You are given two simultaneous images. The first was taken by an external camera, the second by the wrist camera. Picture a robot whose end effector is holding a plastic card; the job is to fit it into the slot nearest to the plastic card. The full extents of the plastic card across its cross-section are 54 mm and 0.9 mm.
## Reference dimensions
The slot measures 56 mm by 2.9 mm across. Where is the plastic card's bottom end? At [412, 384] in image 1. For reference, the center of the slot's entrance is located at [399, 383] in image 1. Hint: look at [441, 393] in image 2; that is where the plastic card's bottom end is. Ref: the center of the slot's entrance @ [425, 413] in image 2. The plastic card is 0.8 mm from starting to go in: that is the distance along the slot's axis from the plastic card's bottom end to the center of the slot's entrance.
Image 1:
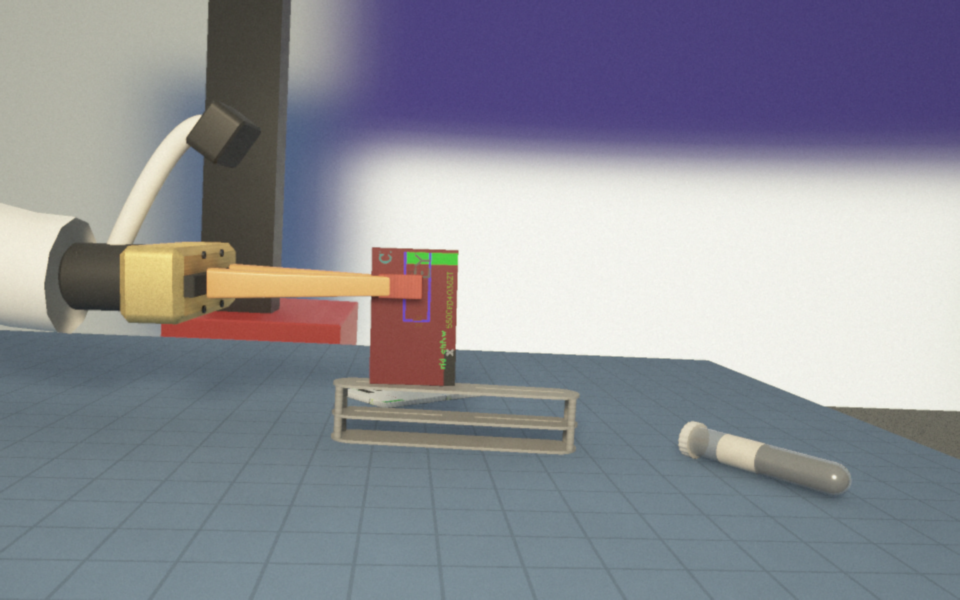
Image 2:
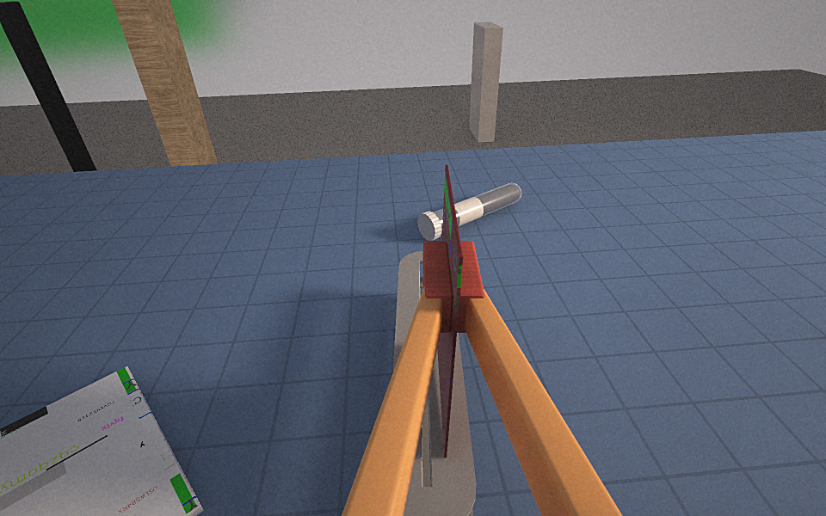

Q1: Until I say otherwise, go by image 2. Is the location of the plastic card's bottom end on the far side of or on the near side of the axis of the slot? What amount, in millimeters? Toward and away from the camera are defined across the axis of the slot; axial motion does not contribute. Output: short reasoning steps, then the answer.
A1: Image 2: bottom at [441, 393], slot at [425, 413]
Image 1: bottom at [412, 384], slot at [399, 383]
Let g be the gap along the axis, d the offset away from image 2's camera, and s the offset to the right in image 2
s ≈ 6.2 mm
In image 2 it looks 7.5 mm out along the axis: 0.59 g + 0.81 d - 0.02 s = 7.5
In image 1 it looks -0.5 mm out along the axis: 0.98 g - 0.02 d - 0.18 s = -0.5
Solving: g = 0.8 mm, d = 8.8 mm
Answer: far side, 8.8 mm

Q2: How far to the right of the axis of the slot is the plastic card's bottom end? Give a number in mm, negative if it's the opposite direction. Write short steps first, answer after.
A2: Bottom at [441, 393], slot at [425, 413]
Gap along the axis ≈ 0.8 mm
Pushed straight in, it lands at [441, 394]
Its miss has a component of 15.8 px right
Scale that way ≈ 2.55 px/mm
Offset = 15.8 / 2.55 = 6.2 mm
Answer: 6.2

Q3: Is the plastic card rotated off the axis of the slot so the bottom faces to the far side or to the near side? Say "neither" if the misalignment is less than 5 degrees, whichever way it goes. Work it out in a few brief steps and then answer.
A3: If it were straight, the plastic card would be seen about 39° from end-on
It's seen about 37° from end-on
Its tail end leans 39 - 37 = 2° to the near side, so its bottom points to the far side
Answer: neither

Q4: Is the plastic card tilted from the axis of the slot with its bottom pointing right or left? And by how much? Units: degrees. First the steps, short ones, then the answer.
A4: Bottom at [441, 393]
50 mm back along its center line: [446, 298]
If it were straight, that would be at [442, 296]
The difference has a component of 4.1 px right
At about 3.0 px/mm, that's 4.1 / 3.0 = 1.4 mm
Its tail end leans asin(1.4 / 50) = 2° that way, so its bottom points left
Answer: left, 2 degrees
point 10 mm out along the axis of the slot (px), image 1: [400, 368]
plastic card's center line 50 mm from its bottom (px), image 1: [414, 306]
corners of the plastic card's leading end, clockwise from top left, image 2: [437, 346], [439, 346], [446, 454], [443, 454]
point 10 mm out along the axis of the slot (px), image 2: [425, 396]
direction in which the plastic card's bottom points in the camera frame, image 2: [0.00, 0.82, 0.58]
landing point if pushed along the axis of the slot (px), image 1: [412, 386]

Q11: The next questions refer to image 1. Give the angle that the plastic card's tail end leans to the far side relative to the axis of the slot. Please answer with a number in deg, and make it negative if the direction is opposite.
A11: -1

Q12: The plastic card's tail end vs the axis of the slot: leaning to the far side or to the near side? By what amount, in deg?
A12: near side, 1 degree
